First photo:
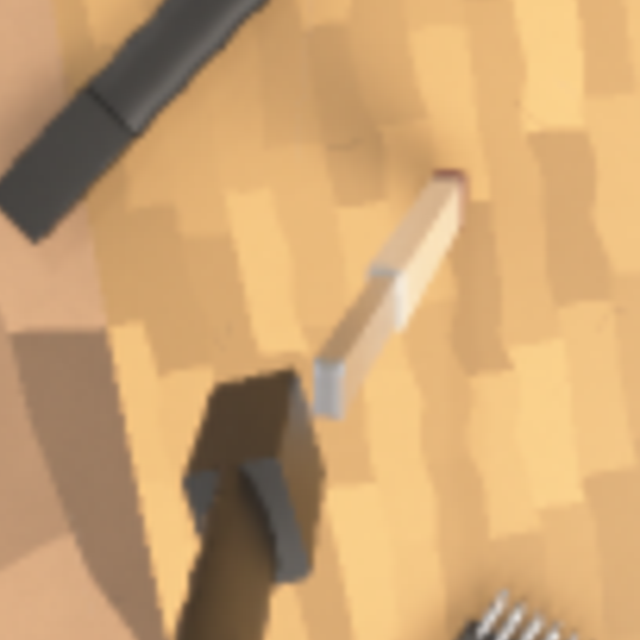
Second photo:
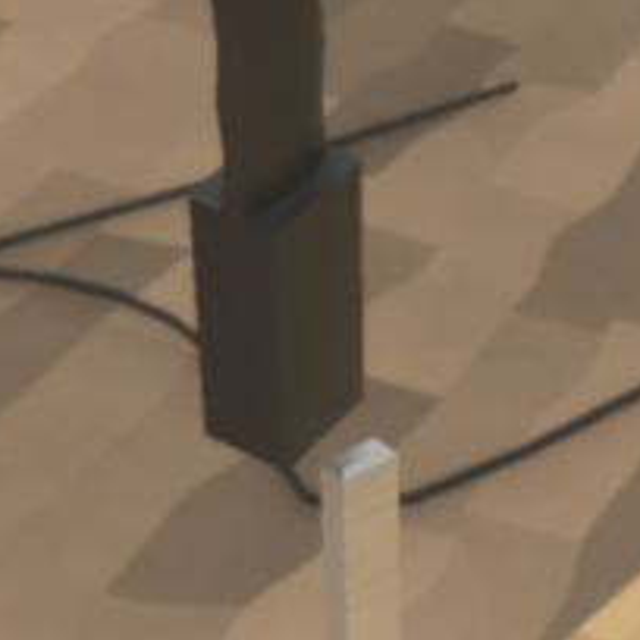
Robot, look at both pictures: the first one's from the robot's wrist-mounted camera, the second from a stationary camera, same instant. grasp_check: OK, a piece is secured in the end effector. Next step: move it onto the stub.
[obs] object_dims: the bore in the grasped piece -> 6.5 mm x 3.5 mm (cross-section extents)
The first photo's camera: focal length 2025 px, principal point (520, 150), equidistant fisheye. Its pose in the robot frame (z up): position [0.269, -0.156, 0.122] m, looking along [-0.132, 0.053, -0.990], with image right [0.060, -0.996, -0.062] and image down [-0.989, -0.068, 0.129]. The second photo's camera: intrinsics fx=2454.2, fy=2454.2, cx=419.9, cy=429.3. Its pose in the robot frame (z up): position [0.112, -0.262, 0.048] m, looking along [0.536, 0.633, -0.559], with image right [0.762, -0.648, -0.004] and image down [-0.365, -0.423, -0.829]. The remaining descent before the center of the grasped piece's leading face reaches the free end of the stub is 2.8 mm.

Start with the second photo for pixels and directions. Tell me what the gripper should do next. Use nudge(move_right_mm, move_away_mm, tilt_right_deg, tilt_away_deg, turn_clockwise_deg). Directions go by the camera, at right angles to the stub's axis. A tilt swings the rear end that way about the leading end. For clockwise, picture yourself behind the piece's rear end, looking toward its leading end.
nudge(6.2, -1.8, 0, 7, 16)
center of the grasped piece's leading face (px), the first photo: (268, 430)
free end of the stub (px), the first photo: (326, 390)
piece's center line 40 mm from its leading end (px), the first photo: (229, 602)
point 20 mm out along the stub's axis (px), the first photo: (292, 445)
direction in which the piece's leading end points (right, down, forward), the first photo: [-0.04, -0.21, 0.98]
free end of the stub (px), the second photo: (359, 453)
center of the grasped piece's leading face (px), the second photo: (284, 416)
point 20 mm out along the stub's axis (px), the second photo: (354, 247)
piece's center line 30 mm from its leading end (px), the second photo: (273, 120)
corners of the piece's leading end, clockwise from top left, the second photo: (200, 436), (283, 360), (367, 397), (286, 475)
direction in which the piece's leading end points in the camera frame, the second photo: [-0.01, 0.75, 0.66]
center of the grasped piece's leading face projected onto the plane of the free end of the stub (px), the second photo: (286, 443)
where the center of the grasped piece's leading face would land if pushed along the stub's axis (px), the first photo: (273, 423)
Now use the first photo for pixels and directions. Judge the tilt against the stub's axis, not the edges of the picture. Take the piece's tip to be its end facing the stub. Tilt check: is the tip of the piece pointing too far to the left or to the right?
left
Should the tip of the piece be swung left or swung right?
It should be swung right.
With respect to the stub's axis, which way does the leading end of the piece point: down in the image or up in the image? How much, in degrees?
up, 5°
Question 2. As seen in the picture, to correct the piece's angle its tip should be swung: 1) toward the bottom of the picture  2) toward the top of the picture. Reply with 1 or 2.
1
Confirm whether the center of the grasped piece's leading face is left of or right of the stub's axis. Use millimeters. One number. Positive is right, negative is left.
-5.4
